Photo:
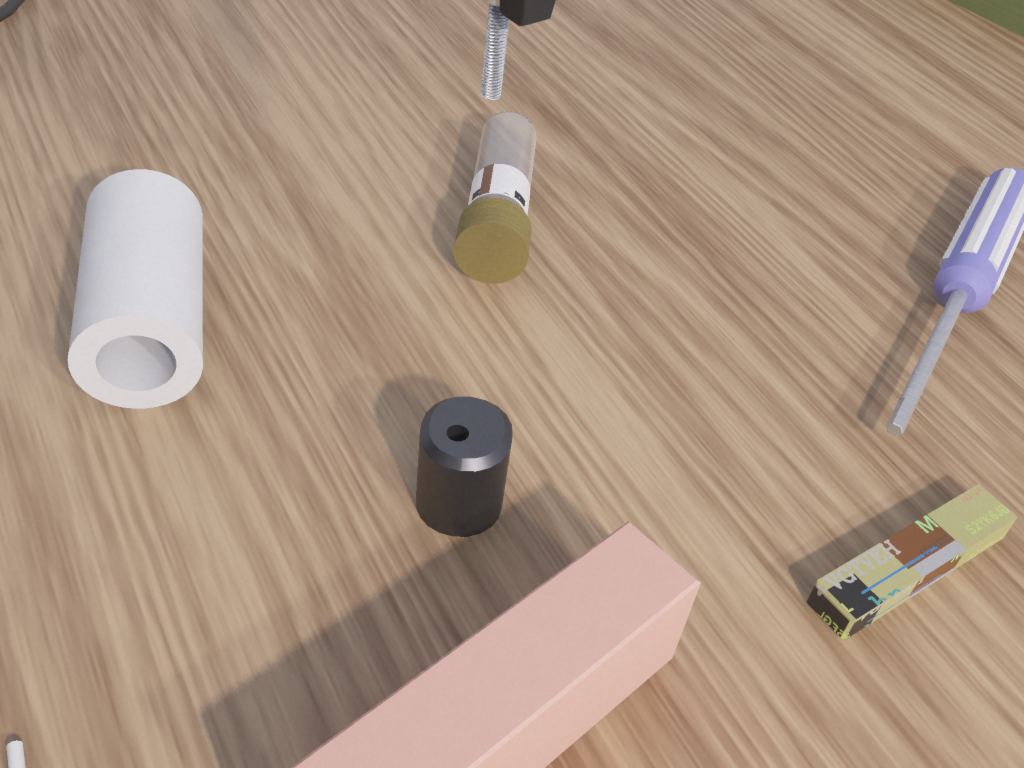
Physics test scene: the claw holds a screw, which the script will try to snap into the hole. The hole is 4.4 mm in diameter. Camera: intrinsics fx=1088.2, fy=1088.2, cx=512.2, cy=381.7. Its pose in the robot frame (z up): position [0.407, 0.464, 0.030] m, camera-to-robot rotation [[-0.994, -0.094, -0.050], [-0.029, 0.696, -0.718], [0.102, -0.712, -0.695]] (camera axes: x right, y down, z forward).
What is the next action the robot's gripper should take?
It's lined up and straight, so push it straight in.
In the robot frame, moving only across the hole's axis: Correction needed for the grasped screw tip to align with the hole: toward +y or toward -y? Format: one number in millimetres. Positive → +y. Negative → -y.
0.0
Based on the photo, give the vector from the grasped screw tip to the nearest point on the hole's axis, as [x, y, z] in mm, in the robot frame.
[0.0, 0.0, 0.0]
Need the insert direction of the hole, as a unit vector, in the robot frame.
[0.00, 0.00, -1.00]
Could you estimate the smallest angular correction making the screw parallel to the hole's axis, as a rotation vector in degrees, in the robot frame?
[0, 0, 0]
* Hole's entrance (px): (457, 433)
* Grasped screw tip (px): (490, 95)
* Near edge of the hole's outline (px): (456, 441)
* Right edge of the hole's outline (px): (469, 434)
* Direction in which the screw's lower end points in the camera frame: [-0.10, 0.71, 0.70]
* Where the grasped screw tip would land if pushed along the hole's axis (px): (457, 433)
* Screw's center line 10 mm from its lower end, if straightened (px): (497, 31)
